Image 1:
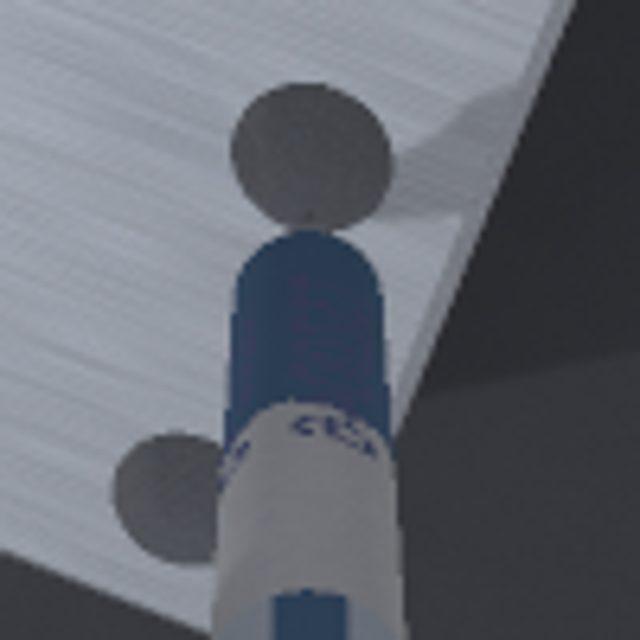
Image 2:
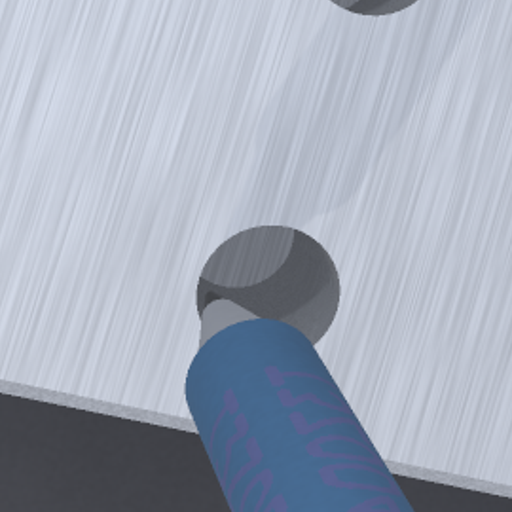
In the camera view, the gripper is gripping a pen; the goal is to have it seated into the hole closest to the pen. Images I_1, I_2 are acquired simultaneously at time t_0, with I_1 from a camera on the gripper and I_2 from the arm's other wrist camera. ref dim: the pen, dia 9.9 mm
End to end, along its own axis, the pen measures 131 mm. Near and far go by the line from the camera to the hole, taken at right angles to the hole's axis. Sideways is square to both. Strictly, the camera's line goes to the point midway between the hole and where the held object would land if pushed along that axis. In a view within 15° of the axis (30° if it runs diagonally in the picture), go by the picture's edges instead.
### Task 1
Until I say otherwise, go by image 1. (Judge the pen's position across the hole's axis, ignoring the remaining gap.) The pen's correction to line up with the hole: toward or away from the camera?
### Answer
Toward
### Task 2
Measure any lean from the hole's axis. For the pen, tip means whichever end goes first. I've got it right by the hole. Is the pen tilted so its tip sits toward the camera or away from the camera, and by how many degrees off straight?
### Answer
Tip away from the camera, 12°
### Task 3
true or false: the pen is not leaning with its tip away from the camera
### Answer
false
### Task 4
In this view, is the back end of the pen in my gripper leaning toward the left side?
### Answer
No
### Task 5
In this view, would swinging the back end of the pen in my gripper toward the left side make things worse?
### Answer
No
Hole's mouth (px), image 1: (311, 158)
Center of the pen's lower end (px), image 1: (307, 220)
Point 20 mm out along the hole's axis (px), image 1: (246, 275)
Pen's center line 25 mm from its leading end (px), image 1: (307, 336)
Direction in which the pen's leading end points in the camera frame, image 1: [0.00, -0.54, 0.84]
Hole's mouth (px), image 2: (269, 294)
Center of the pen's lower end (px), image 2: (210, 296)
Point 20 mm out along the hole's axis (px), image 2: (290, 334)
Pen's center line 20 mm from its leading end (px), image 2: (258, 391)
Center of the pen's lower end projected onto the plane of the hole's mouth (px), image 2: (210, 296)
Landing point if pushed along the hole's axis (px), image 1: (308, 218)
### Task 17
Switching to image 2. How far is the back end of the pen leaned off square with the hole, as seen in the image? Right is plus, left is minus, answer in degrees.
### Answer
7°
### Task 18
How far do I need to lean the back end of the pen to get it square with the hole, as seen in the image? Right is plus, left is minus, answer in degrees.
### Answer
-7°
